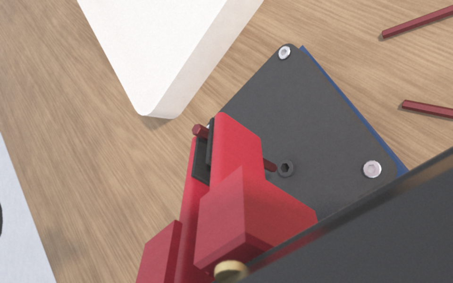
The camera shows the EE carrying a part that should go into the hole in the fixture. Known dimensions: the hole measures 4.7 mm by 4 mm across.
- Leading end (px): [273, 168]
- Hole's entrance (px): [284, 167]
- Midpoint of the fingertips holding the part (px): [226, 138]
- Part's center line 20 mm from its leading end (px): [247, 155]
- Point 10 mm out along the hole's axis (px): [272, 166]
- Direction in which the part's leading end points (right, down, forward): [0.61, 0.32, 0.73]
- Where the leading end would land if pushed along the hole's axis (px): [285, 169]
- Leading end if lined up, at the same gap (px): [272, 166]
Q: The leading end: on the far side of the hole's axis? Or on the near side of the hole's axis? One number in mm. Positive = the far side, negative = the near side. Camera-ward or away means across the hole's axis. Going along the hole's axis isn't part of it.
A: -1
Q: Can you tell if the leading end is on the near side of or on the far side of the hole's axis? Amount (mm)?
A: 1 mm to the near side
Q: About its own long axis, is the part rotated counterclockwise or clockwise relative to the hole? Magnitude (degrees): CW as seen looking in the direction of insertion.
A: Unclear from this view: probably between 22° clockwise and 10° counterclockwise. I'd look again from closer, or from another side.
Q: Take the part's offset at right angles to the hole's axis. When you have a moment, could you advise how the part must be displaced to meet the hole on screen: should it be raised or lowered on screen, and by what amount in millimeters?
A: Raised, 1 mm
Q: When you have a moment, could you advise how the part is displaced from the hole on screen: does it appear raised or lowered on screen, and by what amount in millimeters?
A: Lowered, 1 mm
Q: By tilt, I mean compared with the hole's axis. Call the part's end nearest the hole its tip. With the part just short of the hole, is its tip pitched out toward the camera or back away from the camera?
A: Back away from the camera
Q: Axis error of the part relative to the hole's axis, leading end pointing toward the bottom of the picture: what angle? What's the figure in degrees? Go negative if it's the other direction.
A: 11
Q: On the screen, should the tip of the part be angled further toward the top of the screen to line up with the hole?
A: Yes
